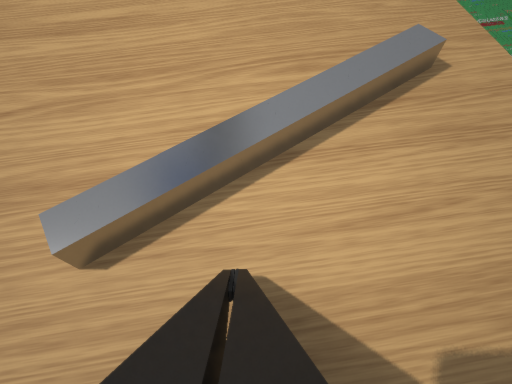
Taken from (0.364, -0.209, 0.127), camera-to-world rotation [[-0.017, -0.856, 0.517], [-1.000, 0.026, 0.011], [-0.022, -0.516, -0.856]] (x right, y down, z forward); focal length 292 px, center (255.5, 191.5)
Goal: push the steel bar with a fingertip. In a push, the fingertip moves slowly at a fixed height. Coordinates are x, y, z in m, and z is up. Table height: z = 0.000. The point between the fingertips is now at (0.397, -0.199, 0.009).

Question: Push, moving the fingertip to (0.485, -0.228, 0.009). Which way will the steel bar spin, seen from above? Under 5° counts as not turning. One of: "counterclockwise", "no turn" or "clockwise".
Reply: no turn
